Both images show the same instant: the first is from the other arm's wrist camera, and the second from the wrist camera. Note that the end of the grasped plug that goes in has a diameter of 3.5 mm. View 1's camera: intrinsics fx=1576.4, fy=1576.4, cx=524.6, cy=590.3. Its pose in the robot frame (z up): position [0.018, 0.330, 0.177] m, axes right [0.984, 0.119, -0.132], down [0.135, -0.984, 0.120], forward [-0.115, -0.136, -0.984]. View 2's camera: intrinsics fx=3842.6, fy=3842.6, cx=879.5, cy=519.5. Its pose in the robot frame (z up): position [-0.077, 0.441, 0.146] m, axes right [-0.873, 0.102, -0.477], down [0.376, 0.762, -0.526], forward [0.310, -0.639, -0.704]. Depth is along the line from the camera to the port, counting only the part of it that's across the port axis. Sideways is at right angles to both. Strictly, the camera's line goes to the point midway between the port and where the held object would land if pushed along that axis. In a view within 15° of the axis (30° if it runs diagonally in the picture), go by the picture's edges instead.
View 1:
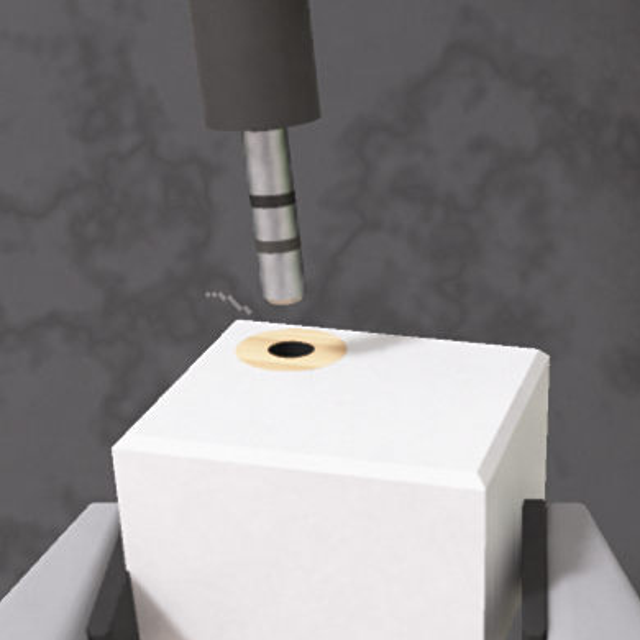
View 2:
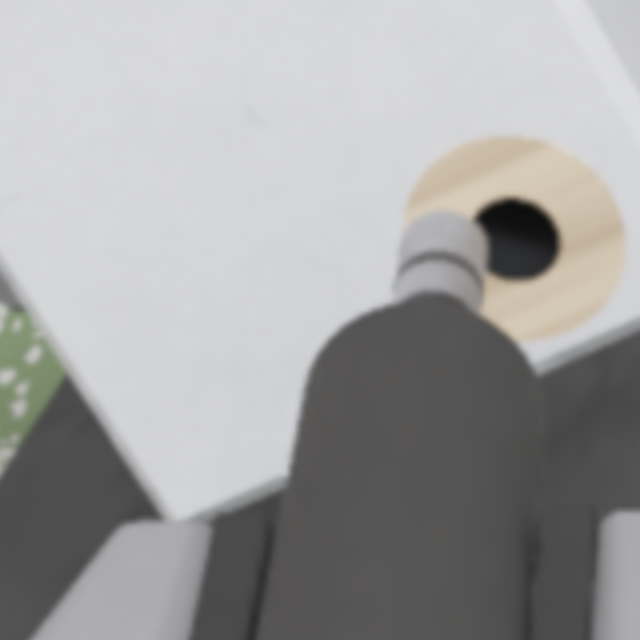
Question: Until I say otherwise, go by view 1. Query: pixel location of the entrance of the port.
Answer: (291, 349)
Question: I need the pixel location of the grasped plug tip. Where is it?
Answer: (285, 300)
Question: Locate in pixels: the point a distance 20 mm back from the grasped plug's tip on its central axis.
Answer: (252, 37)
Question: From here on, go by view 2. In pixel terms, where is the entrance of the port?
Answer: (514, 239)
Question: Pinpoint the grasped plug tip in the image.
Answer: (444, 244)
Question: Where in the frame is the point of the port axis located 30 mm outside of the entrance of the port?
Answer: (381, 598)
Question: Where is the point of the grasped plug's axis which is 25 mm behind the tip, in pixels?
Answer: (404, 559)
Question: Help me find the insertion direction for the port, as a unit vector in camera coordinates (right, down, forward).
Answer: [0.07, -0.47, 0.88]
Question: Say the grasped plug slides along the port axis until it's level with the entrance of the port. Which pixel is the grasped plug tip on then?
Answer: (466, 190)
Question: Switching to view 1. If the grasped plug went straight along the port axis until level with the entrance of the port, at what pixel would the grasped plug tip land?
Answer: (288, 363)
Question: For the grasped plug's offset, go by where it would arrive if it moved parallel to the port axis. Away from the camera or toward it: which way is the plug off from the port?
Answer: toward
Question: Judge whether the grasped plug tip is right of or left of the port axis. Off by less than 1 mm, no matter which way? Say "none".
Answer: none
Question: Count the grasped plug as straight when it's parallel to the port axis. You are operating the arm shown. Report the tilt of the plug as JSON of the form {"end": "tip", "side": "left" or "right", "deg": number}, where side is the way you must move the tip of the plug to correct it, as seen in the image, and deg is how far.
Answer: {"end": "tip", "side": "left", "deg": 4}
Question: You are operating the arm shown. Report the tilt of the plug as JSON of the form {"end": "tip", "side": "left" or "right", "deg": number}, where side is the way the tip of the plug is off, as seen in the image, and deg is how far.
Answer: {"end": "tip", "side": "right", "deg": 4}
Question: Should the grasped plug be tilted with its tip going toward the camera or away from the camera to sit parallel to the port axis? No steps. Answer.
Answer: away
